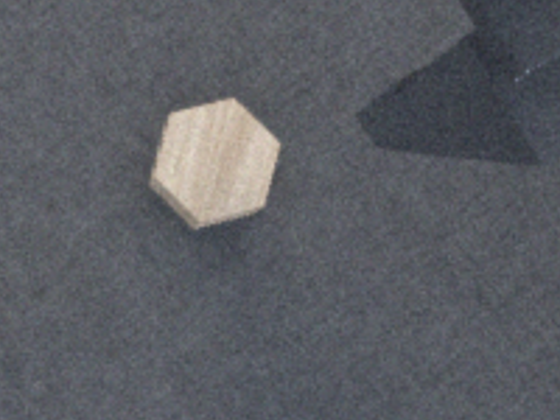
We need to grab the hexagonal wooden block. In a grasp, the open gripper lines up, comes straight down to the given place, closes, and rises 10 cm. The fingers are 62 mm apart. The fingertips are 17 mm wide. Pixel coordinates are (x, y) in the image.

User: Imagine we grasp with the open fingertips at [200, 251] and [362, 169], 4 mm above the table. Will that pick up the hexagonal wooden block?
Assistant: No.
